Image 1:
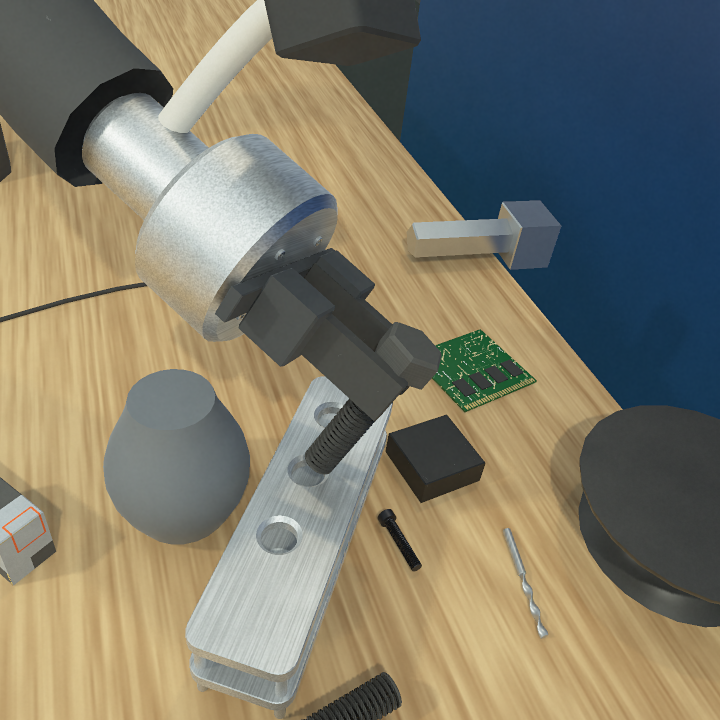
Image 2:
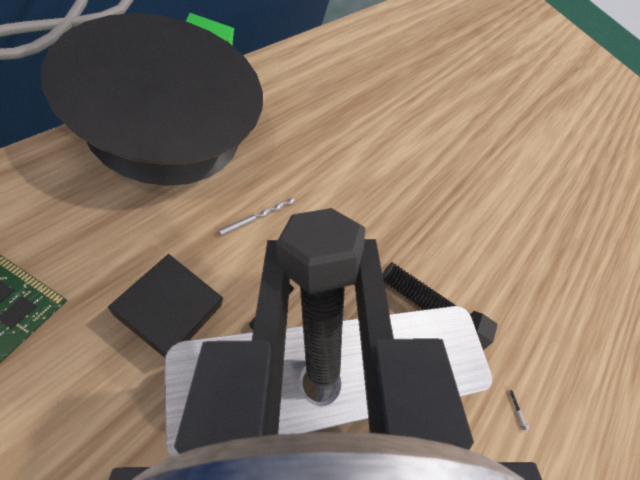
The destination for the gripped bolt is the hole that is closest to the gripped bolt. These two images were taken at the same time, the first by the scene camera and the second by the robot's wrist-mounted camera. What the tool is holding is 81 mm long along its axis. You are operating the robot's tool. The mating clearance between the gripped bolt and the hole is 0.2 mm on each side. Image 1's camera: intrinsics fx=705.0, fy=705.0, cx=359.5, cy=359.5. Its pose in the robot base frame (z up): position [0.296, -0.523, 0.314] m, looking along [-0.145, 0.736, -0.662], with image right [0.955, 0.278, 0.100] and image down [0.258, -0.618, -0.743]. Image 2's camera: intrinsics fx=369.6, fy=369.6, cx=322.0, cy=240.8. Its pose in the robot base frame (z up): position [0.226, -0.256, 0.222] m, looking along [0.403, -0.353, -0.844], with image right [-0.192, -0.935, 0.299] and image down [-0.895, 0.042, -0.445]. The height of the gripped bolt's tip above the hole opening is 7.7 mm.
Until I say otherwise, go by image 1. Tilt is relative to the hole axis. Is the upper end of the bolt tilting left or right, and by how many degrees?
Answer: Right, 27.0 degrees
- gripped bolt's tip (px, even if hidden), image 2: (323, 370)
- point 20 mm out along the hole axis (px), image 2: (334, 376)
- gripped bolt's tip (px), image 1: (318, 462)
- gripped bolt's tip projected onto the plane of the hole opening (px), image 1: (317, 472)

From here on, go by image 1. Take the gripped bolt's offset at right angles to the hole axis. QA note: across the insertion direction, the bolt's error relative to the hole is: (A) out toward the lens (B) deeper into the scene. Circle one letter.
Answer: A
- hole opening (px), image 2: (320, 382)

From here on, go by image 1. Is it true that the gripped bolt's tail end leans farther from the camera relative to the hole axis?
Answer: yes

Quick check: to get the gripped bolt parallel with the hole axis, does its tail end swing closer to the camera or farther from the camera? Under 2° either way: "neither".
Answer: closer
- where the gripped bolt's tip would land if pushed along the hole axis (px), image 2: (318, 372)
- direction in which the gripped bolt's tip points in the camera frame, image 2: [0.01, 0.76, 0.65]
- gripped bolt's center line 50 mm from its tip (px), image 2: (322, 297)

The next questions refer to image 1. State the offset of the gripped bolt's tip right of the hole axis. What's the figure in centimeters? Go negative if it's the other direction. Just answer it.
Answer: 0.42

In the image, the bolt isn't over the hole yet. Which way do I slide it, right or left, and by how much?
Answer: Left, 4.2 mm
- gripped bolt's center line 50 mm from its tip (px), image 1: (376, 392)
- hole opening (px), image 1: (308, 470)
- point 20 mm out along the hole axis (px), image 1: (310, 442)

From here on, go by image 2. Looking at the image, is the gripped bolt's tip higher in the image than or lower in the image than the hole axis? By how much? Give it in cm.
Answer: higher, 0.43 cm

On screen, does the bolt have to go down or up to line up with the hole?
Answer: Down
